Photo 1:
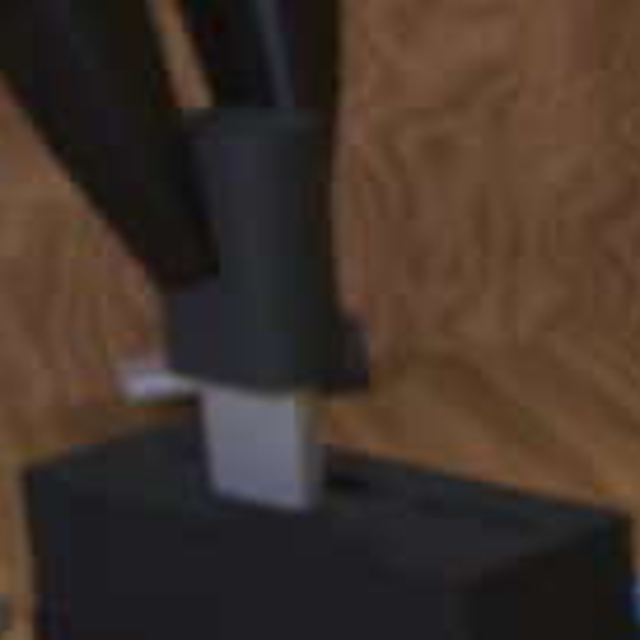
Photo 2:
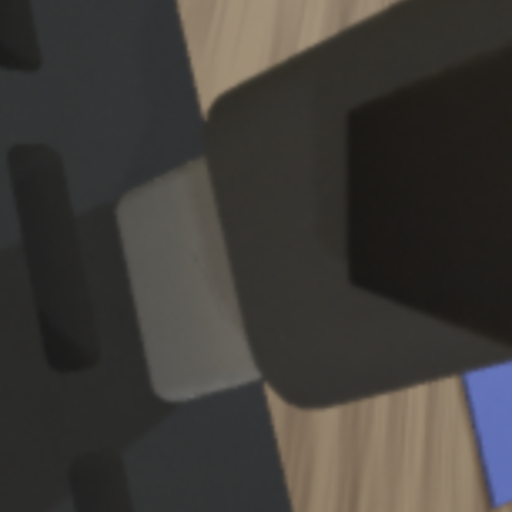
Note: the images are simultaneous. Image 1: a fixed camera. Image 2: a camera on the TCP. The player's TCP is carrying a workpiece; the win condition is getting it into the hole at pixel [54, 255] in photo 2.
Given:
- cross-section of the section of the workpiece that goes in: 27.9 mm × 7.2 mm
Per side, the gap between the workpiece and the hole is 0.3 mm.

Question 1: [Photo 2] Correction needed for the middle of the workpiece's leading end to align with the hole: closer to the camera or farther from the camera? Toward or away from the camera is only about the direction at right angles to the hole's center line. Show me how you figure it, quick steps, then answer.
Photo 2: tip at [155, 296], hole at [54, 255]
Photo 1: tip at [269, 496], hole at [342, 484]
Let g be the gap along the axis, d the offset away from photo 2's camera, and s the offset downward in photo 2
s ≈ 9.6 mm
In photo 2 it looks 8.9 mm out along the axis: 0.61 g + 0.79 d - 0.05 s = 8.9
In photo 1 it looks -1.0 mm out along the axis: 0.96 g - 0.23 d + 0.16 s = -1.0
Solving: g = 0.2 mm, d = 11.7 mm
Answer: Closer
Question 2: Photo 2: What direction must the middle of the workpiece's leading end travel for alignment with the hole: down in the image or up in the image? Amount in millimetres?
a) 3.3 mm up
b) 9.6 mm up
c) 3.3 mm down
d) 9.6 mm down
b
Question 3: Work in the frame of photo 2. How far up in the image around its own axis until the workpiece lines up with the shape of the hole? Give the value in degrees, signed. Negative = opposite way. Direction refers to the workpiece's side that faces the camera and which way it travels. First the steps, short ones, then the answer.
Across its tip, its midline runs from [134, 199] to [176, 396]
Matched to the hole, that would run from [134, 199] to [176, 396]
So it's rolled about 0°
Answer: 0
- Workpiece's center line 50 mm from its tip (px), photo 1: [243, 244]
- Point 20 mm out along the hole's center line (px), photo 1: [333, 385]
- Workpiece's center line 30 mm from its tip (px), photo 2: [324, 232]
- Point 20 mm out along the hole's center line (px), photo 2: [162, 206]
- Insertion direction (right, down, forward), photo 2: [-0.79, 0.30, 0.54]
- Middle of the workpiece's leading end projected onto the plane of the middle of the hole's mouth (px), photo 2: [154, 296]
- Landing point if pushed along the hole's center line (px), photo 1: [269, 496]
